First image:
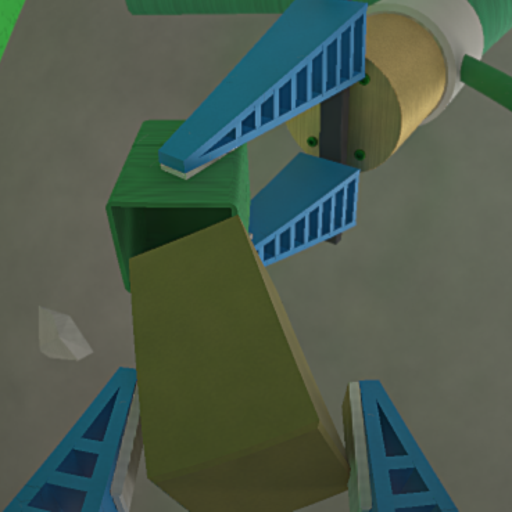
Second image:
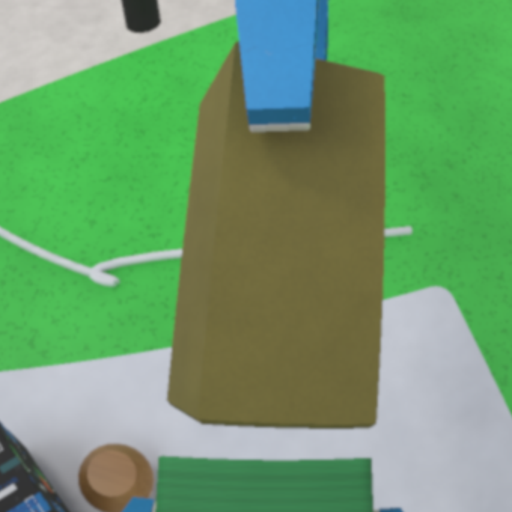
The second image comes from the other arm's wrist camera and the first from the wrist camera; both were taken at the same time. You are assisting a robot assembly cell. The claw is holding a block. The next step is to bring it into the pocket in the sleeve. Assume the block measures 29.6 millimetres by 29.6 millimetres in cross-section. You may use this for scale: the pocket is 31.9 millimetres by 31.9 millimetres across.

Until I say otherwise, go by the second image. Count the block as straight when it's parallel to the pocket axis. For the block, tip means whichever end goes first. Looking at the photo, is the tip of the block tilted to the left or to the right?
To the left.
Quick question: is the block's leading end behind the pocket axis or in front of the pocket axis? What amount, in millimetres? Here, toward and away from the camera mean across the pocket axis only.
9 mm in front
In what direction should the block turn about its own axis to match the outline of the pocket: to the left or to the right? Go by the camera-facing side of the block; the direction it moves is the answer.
left
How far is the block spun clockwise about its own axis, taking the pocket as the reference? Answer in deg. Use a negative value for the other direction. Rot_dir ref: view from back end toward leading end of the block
-17
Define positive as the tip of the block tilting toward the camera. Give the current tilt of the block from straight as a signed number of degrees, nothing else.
-15
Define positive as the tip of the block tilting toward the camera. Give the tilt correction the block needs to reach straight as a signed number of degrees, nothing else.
15
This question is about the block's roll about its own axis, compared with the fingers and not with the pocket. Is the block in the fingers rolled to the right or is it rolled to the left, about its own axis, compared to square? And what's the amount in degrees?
23° right
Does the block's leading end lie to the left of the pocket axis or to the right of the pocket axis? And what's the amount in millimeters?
0 mm
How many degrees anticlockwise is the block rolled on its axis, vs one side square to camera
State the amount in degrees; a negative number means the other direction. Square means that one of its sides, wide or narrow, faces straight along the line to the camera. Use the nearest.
+18
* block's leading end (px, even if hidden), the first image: (205, 275)
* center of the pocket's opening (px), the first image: (177, 253)
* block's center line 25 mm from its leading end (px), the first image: (222, 342)
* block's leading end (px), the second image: (262, 418)
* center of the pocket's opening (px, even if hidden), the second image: (263, 467)
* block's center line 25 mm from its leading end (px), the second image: (272, 283)
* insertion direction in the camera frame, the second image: [-0.02, 0.78, -0.63]
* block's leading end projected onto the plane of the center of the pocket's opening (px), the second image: (261, 464)
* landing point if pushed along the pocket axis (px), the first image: (209, 254)
